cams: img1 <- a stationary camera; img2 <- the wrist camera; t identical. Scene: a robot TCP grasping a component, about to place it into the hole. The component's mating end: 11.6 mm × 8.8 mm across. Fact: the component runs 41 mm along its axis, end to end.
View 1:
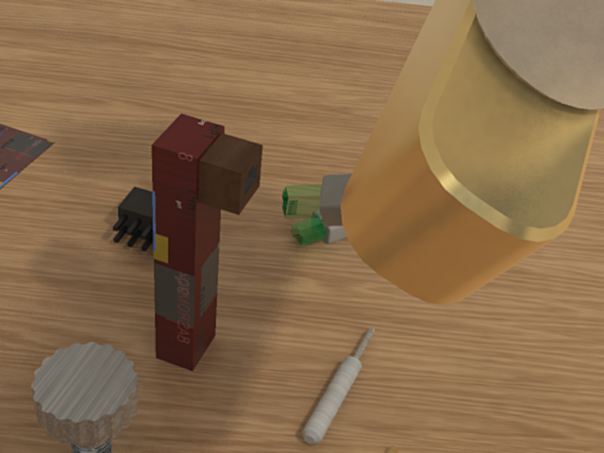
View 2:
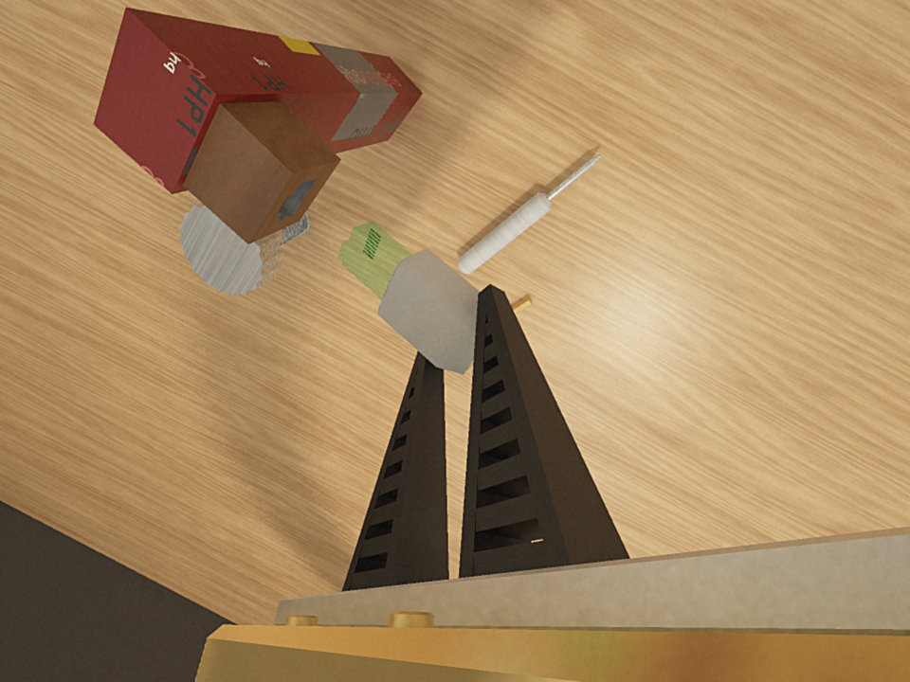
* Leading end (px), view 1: (285, 202)
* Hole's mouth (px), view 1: (250, 179)
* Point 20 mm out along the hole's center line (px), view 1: (299, 194)
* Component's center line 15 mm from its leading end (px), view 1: (323, 200)
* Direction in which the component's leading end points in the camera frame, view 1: [-0.98, 0.03, 0.21]
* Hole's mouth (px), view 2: (296, 200)
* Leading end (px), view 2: (356, 242)
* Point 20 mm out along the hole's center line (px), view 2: (362, 263)
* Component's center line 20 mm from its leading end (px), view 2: (416, 294)
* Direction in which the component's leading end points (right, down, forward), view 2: [-0.75, -0.65, 0.14]
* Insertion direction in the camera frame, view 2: [-0.71, -0.68, -0.19]
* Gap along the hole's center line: 15 mm
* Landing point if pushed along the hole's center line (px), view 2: (308, 196)
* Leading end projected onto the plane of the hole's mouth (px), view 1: (249, 191)
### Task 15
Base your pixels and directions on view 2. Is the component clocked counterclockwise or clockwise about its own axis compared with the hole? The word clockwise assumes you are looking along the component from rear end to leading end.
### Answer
Counterclockwise
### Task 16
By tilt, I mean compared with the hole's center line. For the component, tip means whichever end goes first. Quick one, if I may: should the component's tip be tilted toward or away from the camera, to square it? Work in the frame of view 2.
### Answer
Toward
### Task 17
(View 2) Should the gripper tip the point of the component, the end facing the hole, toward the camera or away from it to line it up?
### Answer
Toward the camera
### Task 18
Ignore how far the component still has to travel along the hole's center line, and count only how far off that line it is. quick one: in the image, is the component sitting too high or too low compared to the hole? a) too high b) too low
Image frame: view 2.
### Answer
a
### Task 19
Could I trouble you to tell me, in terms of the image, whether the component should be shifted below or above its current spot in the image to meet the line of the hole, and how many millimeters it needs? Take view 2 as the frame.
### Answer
Below, 3 mm
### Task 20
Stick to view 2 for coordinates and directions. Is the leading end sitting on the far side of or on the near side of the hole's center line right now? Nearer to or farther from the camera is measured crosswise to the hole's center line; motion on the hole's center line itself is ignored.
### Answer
Far side
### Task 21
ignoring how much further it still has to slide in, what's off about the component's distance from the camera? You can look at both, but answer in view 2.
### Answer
it's too far
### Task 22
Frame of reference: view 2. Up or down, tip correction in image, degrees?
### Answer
Up 3°
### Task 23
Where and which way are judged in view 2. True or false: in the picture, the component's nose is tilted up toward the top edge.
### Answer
False
